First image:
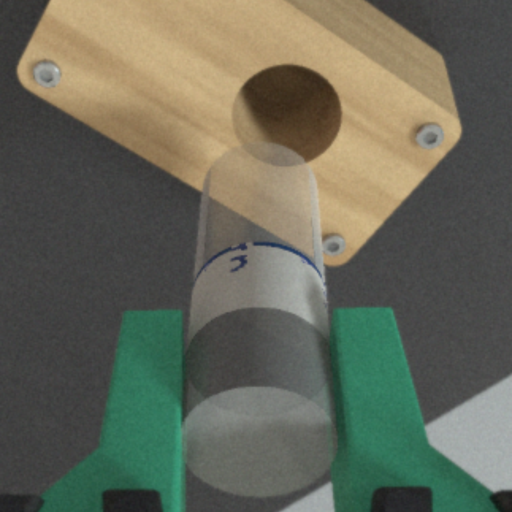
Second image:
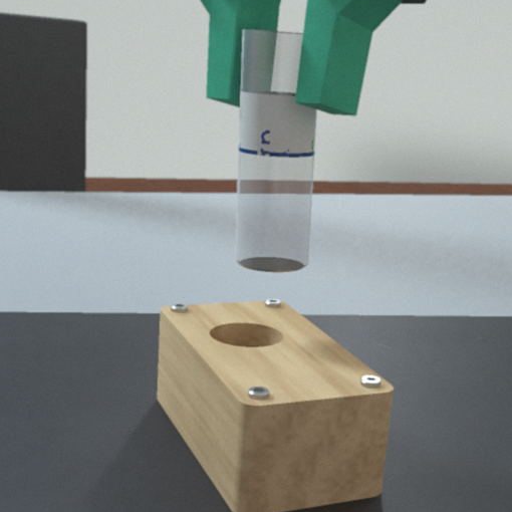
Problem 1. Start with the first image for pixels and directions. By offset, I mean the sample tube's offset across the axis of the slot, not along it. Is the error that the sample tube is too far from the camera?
Yes

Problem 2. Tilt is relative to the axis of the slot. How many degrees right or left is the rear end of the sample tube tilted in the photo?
2° right.

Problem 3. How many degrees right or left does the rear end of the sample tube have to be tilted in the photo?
2° left.

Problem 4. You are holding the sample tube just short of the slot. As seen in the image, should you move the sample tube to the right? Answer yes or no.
Yes
